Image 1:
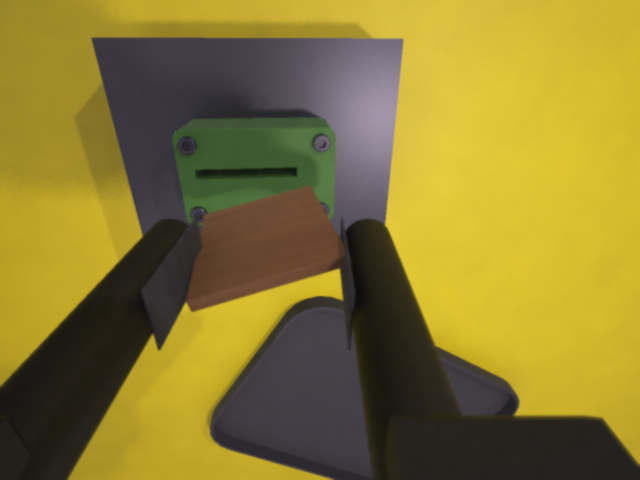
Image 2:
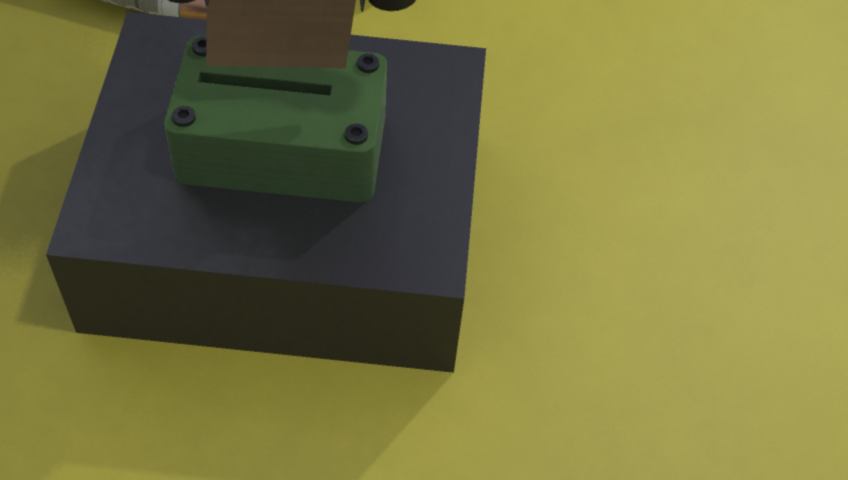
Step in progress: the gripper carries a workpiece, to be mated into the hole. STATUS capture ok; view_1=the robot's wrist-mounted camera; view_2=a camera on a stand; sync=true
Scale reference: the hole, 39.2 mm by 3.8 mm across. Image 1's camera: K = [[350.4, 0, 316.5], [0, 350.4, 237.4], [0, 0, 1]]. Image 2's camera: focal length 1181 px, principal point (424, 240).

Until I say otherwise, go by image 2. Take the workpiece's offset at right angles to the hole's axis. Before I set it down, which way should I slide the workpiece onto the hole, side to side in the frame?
Left
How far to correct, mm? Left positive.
4 mm
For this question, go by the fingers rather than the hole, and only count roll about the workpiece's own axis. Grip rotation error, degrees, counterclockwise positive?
+12°
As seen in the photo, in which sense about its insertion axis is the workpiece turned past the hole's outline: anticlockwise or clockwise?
anticlockwise
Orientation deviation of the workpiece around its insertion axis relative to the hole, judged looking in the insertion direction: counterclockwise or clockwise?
counterclockwise
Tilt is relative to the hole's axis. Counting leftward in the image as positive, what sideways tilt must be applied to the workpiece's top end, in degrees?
6°
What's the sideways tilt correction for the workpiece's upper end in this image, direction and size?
Left, 6°
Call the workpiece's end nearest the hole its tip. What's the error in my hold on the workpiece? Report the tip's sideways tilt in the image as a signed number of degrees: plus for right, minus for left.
-6°
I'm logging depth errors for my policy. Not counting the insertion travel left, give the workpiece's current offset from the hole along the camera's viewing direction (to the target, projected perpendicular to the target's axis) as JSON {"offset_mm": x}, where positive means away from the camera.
{"offset_mm": -7}
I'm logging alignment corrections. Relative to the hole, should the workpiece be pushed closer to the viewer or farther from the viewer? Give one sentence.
It should be pushed farther from the viewer.
